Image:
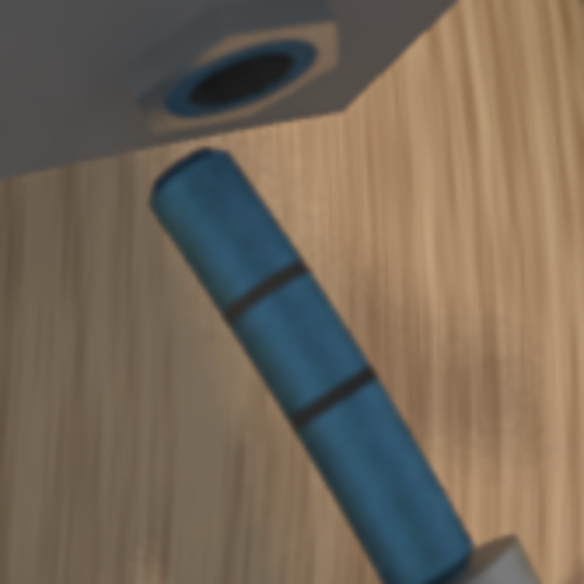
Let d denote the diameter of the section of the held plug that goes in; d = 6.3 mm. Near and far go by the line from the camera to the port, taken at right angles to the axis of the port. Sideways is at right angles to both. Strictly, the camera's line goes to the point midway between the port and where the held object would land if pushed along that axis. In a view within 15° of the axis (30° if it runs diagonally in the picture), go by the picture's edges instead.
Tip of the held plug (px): (180, 167)
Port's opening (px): (241, 79)
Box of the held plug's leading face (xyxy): [152, 146, 209, 188]
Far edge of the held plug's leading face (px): (184, 174)
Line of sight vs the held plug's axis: 78°
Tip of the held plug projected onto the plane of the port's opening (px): (167, 134)

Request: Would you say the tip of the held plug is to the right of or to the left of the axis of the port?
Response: Left

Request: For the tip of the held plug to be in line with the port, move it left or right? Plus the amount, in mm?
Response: 5.6 mm right

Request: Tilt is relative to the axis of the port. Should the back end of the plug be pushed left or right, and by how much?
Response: Left, 14°

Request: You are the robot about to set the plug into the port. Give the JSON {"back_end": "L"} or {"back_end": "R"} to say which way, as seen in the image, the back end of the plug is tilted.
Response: {"back_end": "R"}

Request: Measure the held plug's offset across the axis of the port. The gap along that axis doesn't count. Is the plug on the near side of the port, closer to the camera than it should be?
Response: No

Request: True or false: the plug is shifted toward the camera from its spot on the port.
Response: False
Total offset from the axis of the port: 7.3 mm
